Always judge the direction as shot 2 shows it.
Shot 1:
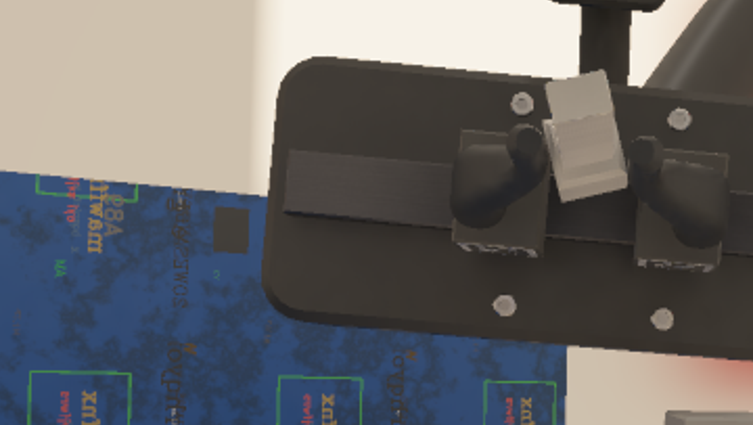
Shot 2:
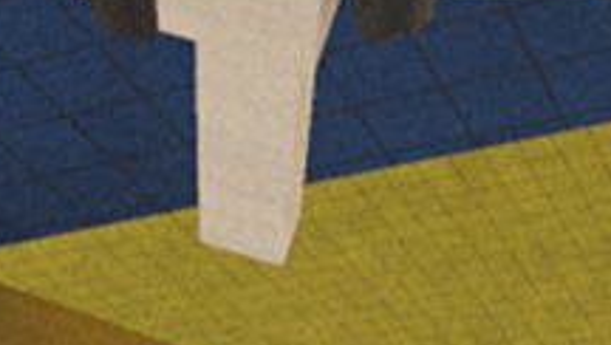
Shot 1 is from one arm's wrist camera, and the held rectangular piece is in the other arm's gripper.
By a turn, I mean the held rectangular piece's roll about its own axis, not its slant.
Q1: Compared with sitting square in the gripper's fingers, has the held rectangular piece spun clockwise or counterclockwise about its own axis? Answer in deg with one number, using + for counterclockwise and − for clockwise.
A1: -18
